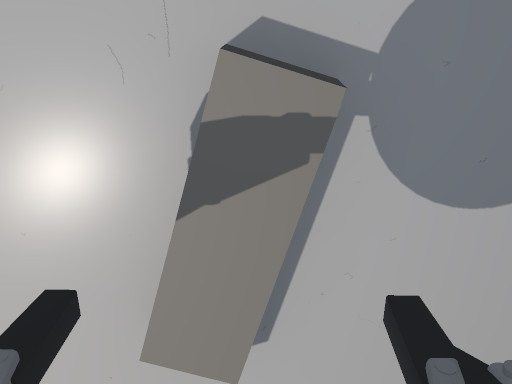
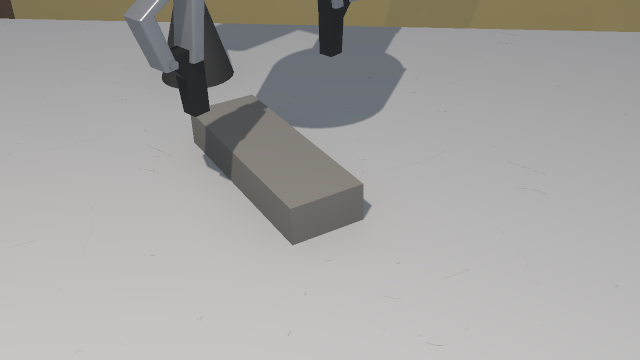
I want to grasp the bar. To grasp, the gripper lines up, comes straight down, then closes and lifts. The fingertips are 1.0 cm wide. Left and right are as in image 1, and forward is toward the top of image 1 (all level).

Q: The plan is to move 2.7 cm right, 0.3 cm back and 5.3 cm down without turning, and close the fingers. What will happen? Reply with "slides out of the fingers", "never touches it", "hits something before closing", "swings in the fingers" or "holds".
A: hits something before closing
